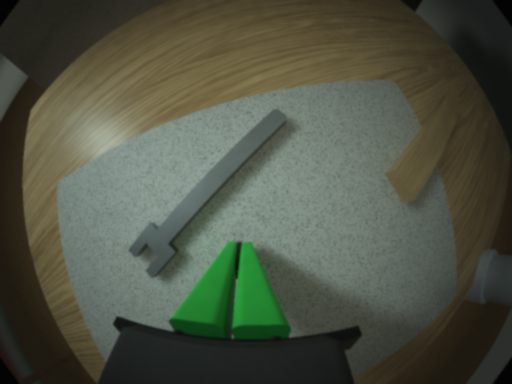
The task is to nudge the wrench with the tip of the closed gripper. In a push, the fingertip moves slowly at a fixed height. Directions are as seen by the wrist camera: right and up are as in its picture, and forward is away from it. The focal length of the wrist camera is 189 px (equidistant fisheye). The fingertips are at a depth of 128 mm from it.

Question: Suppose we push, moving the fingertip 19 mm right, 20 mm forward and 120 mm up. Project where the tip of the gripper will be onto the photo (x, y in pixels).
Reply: [265, 98]

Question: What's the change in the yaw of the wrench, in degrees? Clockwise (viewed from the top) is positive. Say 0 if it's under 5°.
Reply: -15

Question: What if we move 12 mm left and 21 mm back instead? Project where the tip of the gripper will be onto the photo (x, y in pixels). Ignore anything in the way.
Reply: [217, 258]
